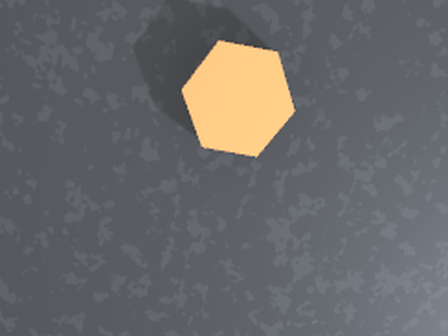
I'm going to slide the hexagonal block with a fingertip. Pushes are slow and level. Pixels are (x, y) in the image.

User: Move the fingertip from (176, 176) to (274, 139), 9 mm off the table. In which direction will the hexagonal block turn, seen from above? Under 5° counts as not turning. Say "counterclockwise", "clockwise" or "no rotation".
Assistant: counterclockwise
